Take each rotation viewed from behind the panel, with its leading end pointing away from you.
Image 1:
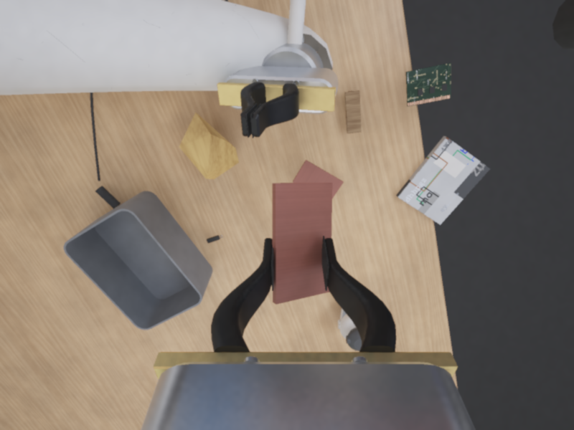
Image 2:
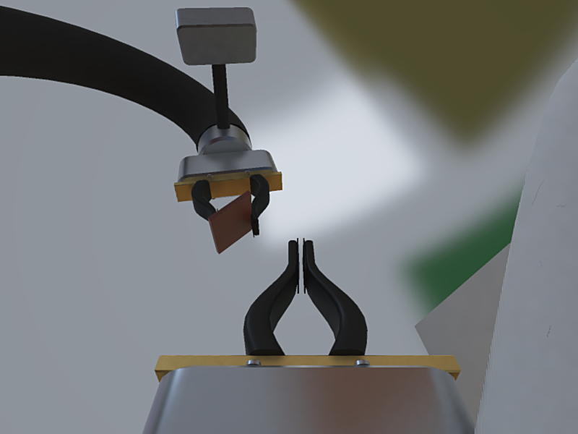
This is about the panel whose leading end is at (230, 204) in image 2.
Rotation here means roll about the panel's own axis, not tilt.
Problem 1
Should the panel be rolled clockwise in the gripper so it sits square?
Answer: No

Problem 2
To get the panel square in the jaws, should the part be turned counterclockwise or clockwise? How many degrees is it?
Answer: Counterclockwise, 31.5 deg
